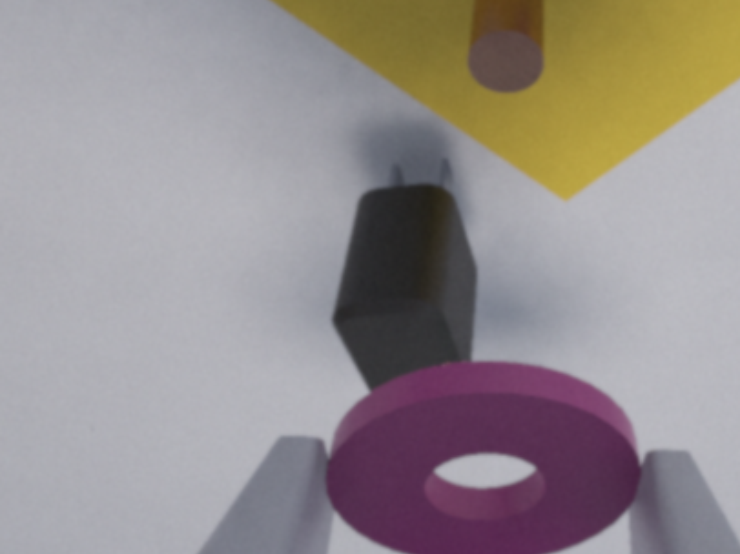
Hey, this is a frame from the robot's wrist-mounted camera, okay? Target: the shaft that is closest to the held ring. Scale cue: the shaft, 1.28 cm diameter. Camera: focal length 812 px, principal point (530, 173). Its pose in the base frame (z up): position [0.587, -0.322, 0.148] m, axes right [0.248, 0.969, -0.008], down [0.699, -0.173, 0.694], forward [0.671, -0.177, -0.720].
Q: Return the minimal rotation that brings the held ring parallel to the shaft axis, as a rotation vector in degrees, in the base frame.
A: [4, 4, 0]
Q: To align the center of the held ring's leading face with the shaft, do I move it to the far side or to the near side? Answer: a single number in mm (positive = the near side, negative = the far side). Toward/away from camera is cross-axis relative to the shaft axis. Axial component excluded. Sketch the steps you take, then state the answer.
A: Leading end at (485, 455), shaft at (505, 63)
Gap along the axis ≈ 64.5 mm
Pushed straight on, it lands at (502, 106)
Its miss has a component of 43.1 px to the far side
Scale that way ≈ 4.66 px/mm
Offset = 43.1 / 4.66 = 9.2 mm
So: +9.2
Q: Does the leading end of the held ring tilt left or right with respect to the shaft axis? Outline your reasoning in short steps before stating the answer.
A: Leading end at (485, 455)
10 mm back along its center line: (485, 538)
If it were straight, that would be at (480, 542)
The difference has a component of 4.4 px right
At about 9.28 px/mm, that's 4.4 / 9.28 = 0.5 mm
Its back end leans asin(0.5 / 10) = 3° that way, so its leading end points left
So: Left
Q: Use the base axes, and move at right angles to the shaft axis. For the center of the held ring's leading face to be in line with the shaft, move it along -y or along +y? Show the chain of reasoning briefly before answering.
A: Move right ≈ 0.1 mm, along [0.31, 0.95, 0.00]
Move to the far side ≈ -9.2 mm, along [0.95, -0.31, 0.00]
y: 0.1 × 0.95 + -9.2 × -0.31 = 2.9 mm
So: +y
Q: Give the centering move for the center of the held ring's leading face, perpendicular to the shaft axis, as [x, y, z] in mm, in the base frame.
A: [-8.8, 3.0, 0.0]
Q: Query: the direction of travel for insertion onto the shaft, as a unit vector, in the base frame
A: [0.00, 0.00, -1.00]
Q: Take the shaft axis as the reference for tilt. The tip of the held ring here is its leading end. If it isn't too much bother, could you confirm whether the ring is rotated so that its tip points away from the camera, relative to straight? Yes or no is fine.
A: Yes
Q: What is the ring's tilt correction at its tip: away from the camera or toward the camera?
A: The tip needs 6° toward the camera.
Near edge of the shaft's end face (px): (507, 30)
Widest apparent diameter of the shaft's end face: 77 px
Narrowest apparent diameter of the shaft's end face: 62 px
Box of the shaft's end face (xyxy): [467, 30, 544, 93]
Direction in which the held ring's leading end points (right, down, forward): [-0.05, -0.62, 0.78]
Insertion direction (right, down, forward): [0.01, -0.69, 0.72]
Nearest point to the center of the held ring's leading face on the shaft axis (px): (488, 415)
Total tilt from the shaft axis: 6°
